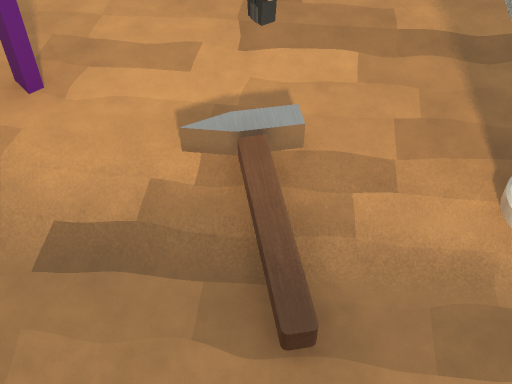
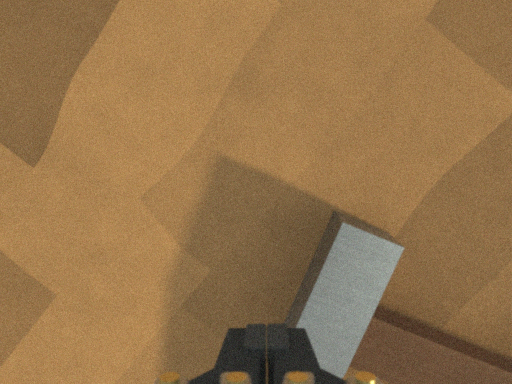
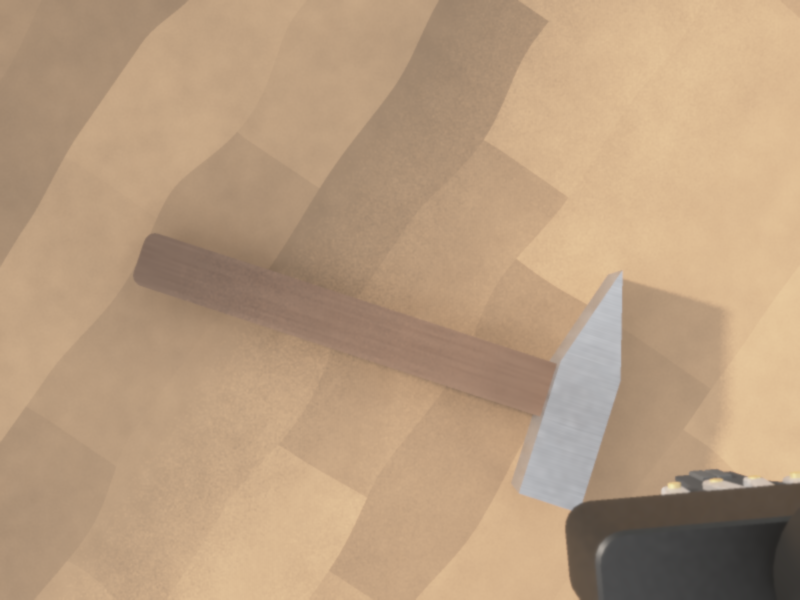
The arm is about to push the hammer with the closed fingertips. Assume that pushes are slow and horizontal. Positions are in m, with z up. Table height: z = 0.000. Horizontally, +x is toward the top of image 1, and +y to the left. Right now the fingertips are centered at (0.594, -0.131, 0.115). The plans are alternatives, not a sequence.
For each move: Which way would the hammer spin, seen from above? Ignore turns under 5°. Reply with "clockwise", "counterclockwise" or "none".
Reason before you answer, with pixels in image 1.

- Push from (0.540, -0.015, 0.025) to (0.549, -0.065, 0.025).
Center of mass: (255, 140)
Path: (140, 132) to (193, 126)
Looking along the push, its line passes 0.019 m left of the center of mass.
The fingertip meets that side 74° from head-on, so it slides along it, and the force ends up near the center of mass.
Answer: none

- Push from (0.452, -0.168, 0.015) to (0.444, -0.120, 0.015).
Center of mass: (255, 140)
Path: (305, 208) to (250, 215)
Looking along the push, its line passes 0.095 m left of the center of mass.
Pushing on the left turns it clockwise.
Answer: clockwise

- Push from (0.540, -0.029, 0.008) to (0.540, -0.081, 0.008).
Center of mass: (255, 140)
Path: (157, 145) to (211, 145)
The line of the push goes through the center of mass.
That leaves almost no lever to turn it.
Answer: none
